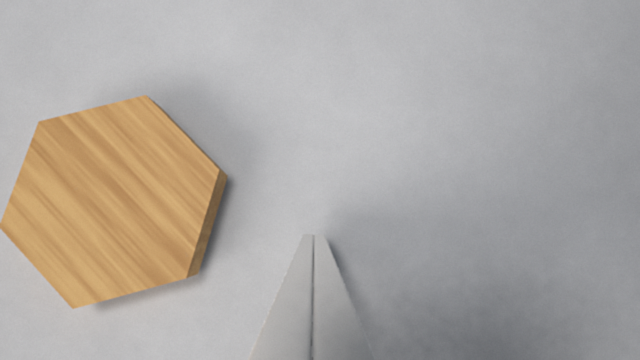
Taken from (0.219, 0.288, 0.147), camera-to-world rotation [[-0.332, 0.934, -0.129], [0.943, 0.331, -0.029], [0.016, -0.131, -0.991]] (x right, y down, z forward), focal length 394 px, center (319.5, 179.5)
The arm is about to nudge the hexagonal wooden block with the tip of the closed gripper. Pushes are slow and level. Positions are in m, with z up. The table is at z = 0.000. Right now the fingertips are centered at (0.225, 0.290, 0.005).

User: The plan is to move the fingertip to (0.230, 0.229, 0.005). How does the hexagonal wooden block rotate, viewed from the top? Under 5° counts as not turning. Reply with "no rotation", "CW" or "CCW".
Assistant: no rotation
